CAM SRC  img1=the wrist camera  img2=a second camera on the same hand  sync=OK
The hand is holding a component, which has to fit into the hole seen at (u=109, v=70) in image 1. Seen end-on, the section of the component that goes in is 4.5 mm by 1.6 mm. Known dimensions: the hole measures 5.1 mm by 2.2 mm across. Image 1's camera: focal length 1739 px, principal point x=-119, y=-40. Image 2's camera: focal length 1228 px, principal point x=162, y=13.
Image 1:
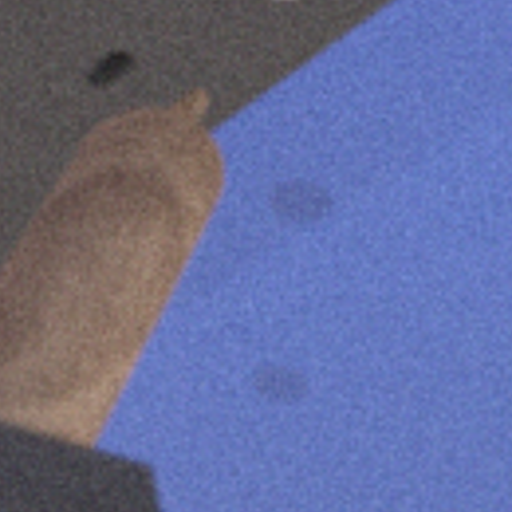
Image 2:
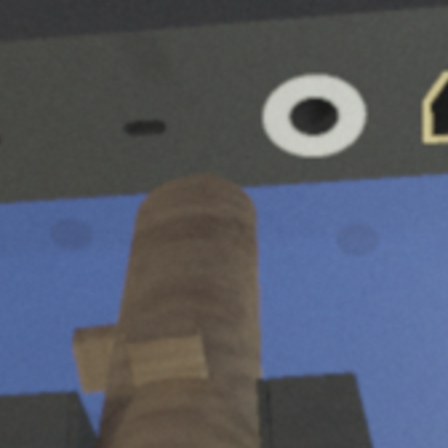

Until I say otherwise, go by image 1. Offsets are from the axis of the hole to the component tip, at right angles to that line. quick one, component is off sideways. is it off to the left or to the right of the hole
to the right

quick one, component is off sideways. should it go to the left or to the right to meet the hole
to the left

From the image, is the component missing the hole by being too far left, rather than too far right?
No

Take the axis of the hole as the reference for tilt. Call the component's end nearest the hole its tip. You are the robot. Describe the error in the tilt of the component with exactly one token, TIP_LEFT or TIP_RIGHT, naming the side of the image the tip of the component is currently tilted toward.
TIP_RIGHT

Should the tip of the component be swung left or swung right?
It should be swung left.

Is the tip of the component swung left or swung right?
It's swung right.

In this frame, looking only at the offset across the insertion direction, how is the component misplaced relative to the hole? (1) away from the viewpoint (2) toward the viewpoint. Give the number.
2

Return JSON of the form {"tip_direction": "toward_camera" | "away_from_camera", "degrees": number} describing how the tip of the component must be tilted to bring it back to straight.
{"tip_direction": "toward_camera", "degrees": 9.6}

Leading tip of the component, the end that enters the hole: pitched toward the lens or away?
Away

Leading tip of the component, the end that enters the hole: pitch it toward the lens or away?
Toward the lens
